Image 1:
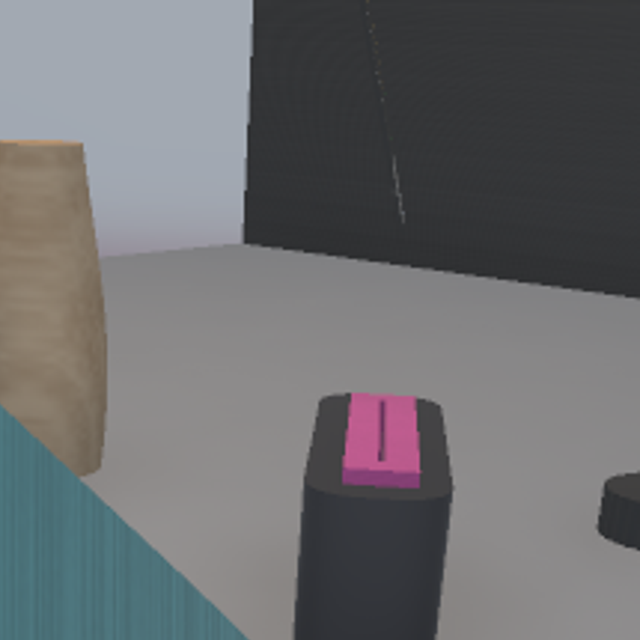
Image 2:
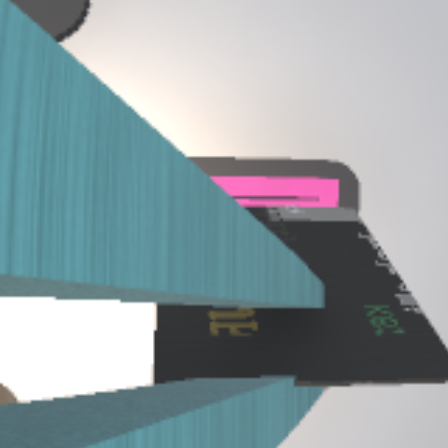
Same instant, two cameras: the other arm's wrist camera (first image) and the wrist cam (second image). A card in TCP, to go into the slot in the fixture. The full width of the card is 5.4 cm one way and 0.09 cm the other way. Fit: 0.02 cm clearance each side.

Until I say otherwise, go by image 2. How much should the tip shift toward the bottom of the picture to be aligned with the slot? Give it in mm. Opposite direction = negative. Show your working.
Tip at (259, 206), slot at (240, 197)
Gap along the axis ≈ 40.9 mm
Pushed straight in, it lands at (245, 197)
Its miss has a component of 0.4 px toward the bottom of the picture
Scale that way ≈ 2.94 px/mm
Offset = 0.4 / 2.94 = 0.1 mm
So: -0.1
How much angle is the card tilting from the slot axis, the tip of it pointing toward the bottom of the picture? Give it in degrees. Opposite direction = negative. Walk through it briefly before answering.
Tip at (259, 206)
50 mm back along its center line: (285, 287)
If it were straight, that would be at (287, 225)
The difference has a component of 63.7 px toward the bottom of the picture
At about 4.74 px/mm, that's 63.7 / 4.74 = 13.4 mm
Its back end leans asin(13.4 / 50) = 16° that way, so its tip points toward the top of the picture
So: -16
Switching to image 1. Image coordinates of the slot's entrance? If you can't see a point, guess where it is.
(382, 428)
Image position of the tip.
(401, 216)
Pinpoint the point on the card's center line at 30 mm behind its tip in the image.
(372, 45)
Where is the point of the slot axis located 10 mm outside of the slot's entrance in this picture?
(387, 378)
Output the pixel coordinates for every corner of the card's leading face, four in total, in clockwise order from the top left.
(399, 203), (403, 202), (404, 231), (398, 232)
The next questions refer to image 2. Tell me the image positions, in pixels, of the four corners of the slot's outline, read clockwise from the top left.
(163, 195), (316, 197), (316, 200), (163, 198)
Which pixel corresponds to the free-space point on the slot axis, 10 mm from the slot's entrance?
(243, 199)
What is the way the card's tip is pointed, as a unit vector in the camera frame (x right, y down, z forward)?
[-0.14, -0.49, 0.86]
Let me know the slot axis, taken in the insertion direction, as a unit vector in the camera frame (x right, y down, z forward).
[-0.14, -0.24, 0.96]
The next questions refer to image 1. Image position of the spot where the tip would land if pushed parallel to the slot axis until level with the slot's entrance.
(382, 430)
